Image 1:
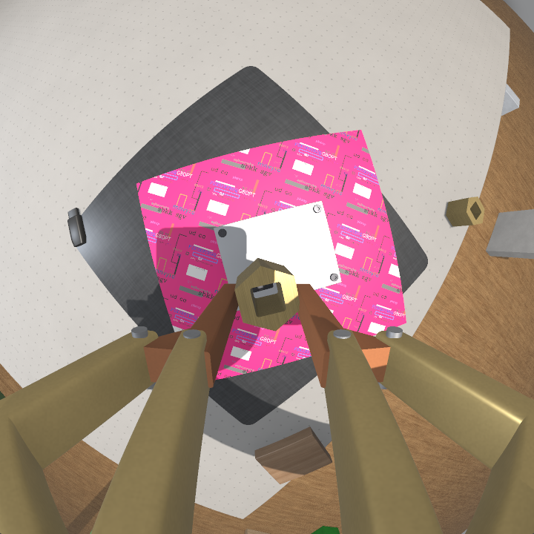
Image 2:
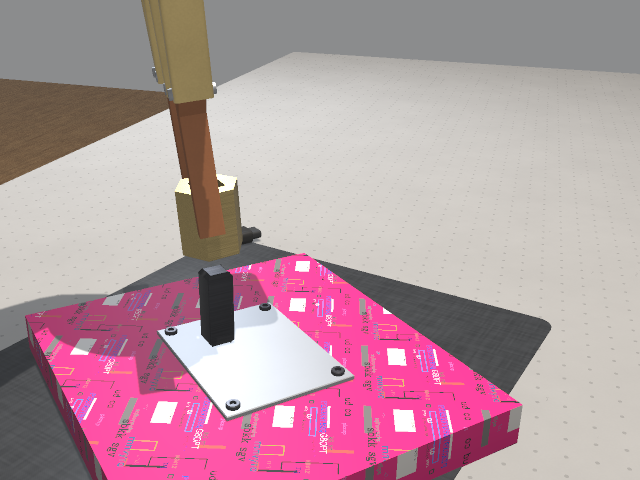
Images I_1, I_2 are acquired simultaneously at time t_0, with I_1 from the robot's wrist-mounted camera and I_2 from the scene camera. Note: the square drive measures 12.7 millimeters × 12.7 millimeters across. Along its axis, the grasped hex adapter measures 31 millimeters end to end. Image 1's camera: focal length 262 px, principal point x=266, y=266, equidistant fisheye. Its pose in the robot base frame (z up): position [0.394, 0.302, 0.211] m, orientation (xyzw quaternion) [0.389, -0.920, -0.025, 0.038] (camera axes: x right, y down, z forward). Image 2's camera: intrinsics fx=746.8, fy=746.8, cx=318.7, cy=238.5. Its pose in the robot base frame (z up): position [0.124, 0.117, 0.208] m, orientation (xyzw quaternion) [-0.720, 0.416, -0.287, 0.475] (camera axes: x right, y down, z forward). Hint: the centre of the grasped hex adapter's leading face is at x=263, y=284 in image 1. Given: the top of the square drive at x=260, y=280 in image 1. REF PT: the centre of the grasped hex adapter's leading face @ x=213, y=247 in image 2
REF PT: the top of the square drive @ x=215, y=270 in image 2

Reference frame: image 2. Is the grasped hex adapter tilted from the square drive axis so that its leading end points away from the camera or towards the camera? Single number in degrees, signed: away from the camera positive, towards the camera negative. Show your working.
If it were straight, the grasped hex adapter would be seen about 67° from end-on
It's seen about 65° from end-on
Its tail end leans 67 - 65 = 2° towards the camera, so its leading end points away from the camera
Answer: 2
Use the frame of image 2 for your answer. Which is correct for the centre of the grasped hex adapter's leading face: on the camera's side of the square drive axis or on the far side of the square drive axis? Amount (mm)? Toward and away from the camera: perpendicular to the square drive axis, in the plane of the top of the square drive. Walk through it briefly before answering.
Leading end at x=213, y=247, square drive at x=215, y=270
Gap along the axis ≈ 12.0 mm
Pushed straight on, it lands at x=214, y=271
Its miss has a component of 1.3 px towards the camera
Scale that way ≈ 0.9 px/mm
Offset = 1.3 / 0.9 = 1.4 mm
Answer: Camera's side, 1.4 mm
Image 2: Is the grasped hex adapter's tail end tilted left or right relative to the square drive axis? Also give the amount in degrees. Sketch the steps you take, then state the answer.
Leading end at x=213, y=247
10 mm back along its center line: x=211, y=227
If it were straight, that would be at x=212, y=227
The difference has a component of 1.4 px left
At about 2.23 px/mm, that's 1.4 / 2.23 = 0.6 mm
Its tail end leans asin(0.6 / 10) = 3° that way, so its leading end points right
Answer: Left, 3°
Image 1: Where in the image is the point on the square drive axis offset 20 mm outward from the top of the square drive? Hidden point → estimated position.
x=261, y=285
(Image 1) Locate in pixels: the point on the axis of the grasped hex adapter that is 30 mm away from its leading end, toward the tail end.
x=268, y=299
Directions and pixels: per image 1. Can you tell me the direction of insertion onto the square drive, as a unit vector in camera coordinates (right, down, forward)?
[-0.05, -0.08, 1.00]
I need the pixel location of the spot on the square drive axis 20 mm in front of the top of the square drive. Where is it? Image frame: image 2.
x=213, y=230
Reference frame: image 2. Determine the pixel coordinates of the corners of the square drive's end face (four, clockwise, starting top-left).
x=200, y=268, x=220, y=263, x=230, y=272, x=209, y=276
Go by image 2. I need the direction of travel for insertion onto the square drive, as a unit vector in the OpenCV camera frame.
[-0.02, 0.92, 0.38]
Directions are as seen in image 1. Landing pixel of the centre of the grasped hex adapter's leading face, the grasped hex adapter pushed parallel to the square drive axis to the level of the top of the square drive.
x=263, y=281
